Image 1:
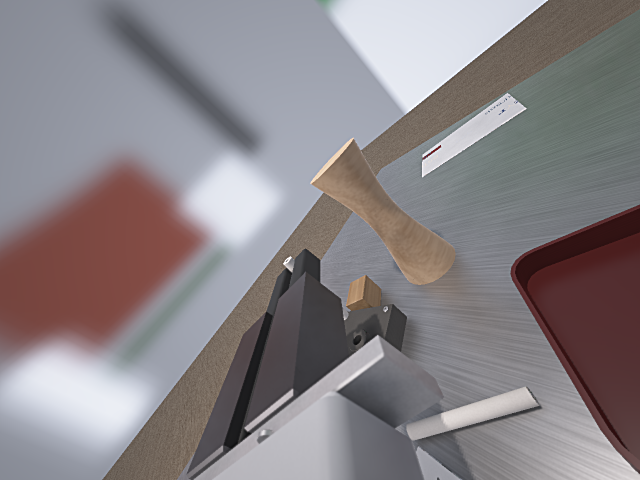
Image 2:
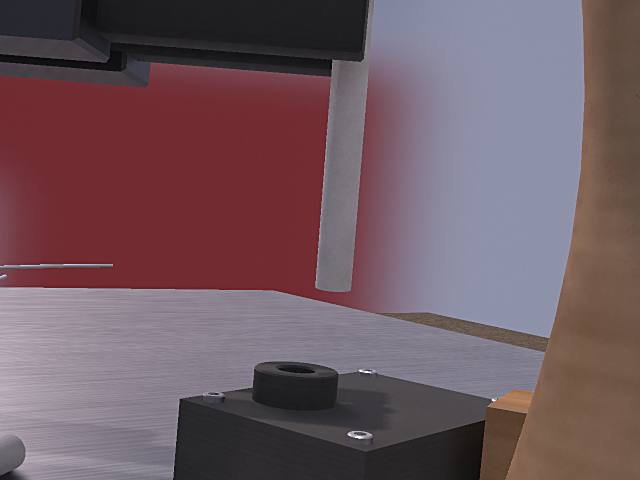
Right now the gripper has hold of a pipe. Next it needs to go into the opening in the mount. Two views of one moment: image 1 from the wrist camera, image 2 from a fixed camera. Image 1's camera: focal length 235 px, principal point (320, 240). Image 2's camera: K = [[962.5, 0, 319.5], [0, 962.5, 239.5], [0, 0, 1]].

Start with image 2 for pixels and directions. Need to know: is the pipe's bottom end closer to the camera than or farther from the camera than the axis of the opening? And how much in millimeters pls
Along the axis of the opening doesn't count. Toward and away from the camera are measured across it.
Closer, 7 mm
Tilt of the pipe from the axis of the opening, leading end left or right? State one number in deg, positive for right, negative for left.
1
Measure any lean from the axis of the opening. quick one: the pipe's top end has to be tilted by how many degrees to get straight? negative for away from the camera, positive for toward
-5°
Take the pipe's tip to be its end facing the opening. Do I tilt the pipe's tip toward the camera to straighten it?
Yes.
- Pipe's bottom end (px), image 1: (344, 316)
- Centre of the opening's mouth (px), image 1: (357, 339)
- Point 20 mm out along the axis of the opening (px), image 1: (341, 326)
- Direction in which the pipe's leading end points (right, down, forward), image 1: [0.65, 0.70, 0.29]
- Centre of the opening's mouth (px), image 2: (296, 369)
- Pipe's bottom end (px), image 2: (333, 288)
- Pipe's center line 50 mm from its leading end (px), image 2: (350, 72)
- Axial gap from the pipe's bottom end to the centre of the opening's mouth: 21 mm
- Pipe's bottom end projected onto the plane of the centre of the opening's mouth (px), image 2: (325, 376)
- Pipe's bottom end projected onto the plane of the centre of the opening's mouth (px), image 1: (361, 329)
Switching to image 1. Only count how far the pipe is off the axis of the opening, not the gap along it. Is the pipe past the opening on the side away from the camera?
Yes
